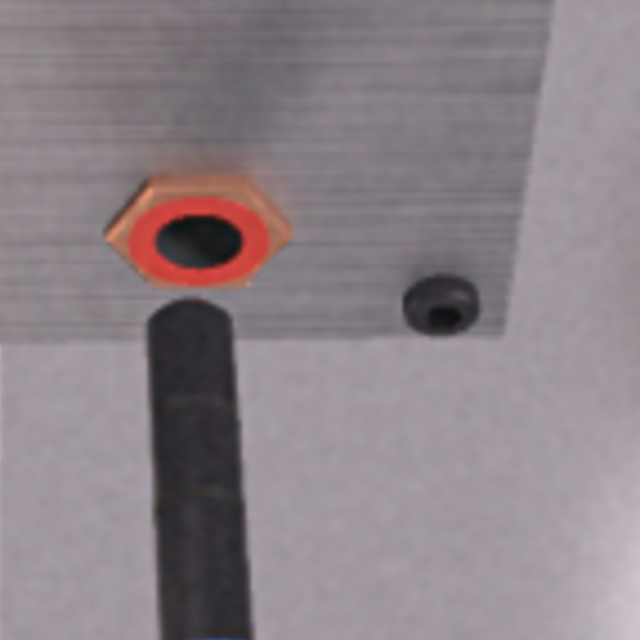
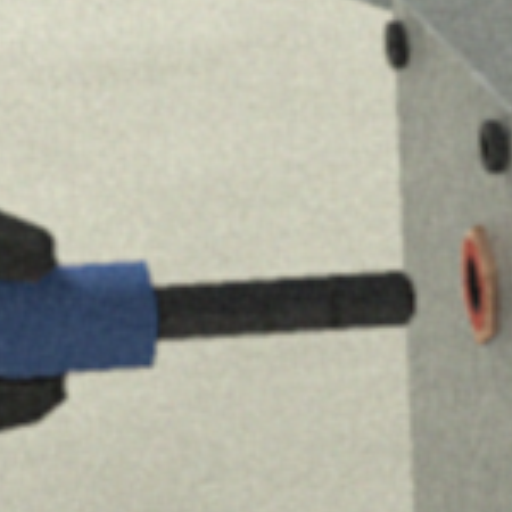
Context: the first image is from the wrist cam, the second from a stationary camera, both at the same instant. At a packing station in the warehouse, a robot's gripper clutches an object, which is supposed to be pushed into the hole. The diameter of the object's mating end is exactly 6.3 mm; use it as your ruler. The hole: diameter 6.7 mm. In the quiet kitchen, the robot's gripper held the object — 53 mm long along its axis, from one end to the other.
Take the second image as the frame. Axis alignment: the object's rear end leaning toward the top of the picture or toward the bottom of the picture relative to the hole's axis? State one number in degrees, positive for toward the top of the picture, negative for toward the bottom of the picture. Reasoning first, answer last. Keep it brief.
Tip at (411,297)
30 mm back along its center line: (147,314)
If it were straight, that would be at (147,322)
The difference has a component of 8.2 px toward the top of the picture
At about 9.09 px/mm, that's 8.2 / 9.09 = 0.9 mm
Its rear end leans asin(0.9 / 30) = 2° that way, so its tip points toward the bottom of the picture
Answer: 2
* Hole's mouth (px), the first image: (199,241)
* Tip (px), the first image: (188,316)
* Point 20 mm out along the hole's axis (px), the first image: (203,468)
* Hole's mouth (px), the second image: (473,285)
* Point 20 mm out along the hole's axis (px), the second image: (298,301)
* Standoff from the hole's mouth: 7.1 mm
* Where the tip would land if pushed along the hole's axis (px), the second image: (473,291)
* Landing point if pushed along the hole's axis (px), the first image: (187,239)
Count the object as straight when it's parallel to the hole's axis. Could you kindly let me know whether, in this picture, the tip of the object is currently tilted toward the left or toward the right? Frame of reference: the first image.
The tip is tilted toward the left.
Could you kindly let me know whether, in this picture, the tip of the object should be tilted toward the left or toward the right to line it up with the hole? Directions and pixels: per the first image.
The tip should be tilted toward the right.
